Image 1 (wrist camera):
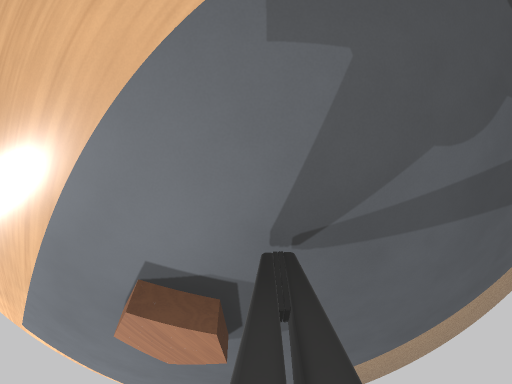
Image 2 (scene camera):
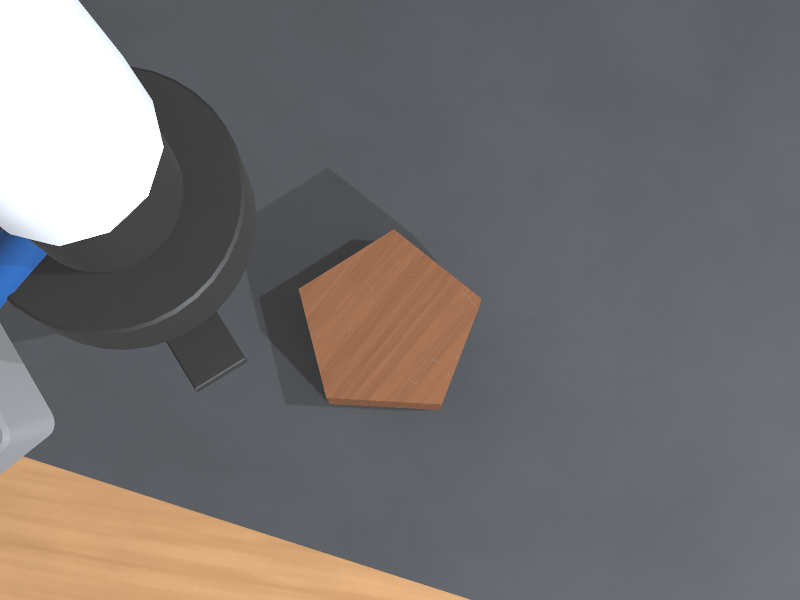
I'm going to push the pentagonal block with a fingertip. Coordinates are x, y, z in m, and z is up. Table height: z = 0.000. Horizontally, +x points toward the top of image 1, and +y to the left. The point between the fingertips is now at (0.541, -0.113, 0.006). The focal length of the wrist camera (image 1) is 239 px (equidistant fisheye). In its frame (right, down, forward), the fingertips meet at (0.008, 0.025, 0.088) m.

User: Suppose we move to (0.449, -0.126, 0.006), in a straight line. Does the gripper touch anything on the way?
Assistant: No

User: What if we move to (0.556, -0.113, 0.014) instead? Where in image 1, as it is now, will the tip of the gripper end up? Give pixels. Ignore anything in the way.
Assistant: (282, 243)
